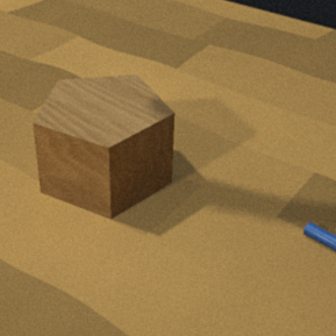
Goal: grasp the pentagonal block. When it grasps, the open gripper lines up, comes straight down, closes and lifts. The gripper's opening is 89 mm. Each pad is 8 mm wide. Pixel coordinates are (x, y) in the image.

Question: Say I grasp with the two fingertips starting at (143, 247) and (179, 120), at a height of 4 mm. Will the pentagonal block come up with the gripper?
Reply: No
